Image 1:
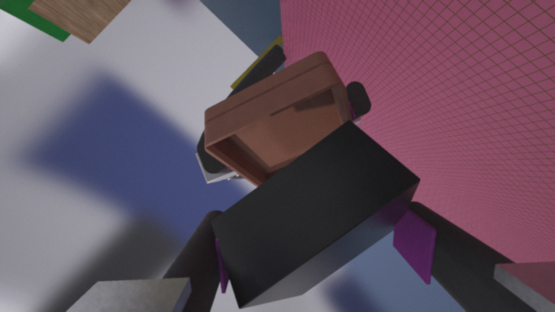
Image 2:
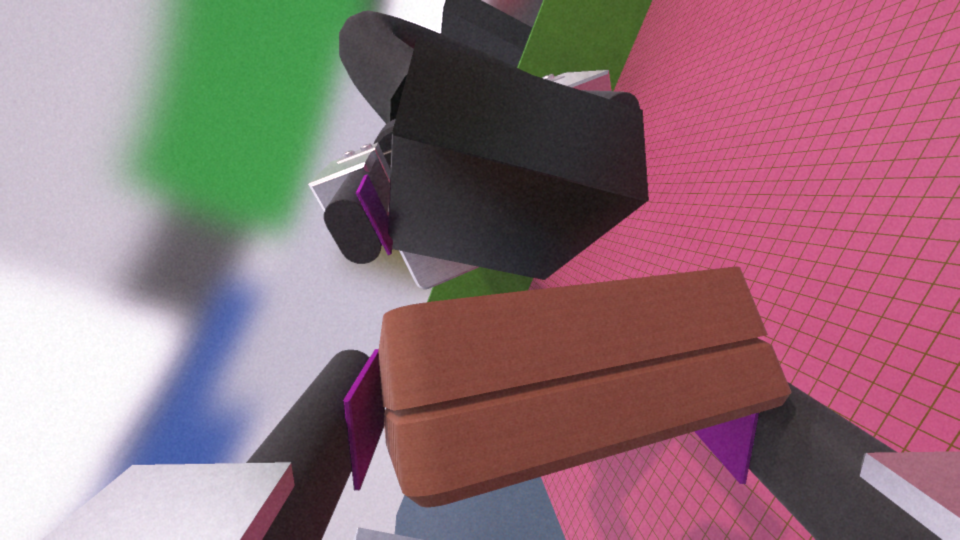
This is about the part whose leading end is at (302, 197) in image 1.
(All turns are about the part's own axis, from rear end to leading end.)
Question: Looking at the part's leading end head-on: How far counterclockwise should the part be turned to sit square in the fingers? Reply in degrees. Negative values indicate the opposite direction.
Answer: 23
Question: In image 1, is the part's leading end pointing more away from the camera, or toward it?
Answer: away
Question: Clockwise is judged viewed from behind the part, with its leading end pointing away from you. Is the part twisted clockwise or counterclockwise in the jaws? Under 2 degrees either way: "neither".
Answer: counterclockwise
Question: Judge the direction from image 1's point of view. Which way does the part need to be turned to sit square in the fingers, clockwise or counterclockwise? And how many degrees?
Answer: clockwise, 23 degrees
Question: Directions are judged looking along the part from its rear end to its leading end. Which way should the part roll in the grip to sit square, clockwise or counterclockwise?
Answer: clockwise
